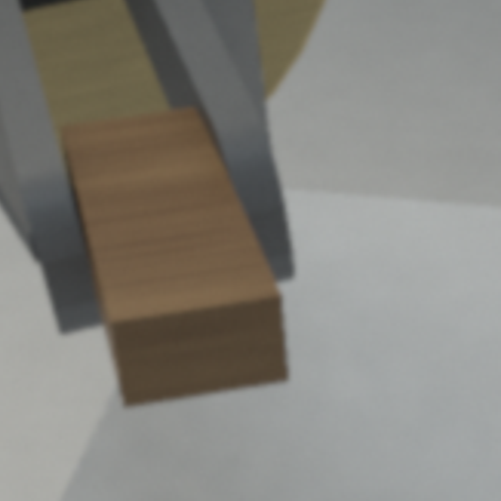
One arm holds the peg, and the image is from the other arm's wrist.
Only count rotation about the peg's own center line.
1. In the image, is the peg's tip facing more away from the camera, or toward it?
toward
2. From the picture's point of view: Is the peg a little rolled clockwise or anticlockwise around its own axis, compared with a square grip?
clockwise
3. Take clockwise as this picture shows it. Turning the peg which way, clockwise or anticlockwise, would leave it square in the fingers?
anticlockwise
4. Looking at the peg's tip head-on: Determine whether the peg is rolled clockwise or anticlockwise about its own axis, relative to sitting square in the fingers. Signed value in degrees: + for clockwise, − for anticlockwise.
+5
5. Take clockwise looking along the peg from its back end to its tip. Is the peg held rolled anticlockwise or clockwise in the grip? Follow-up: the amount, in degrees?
5 deg anticlockwise
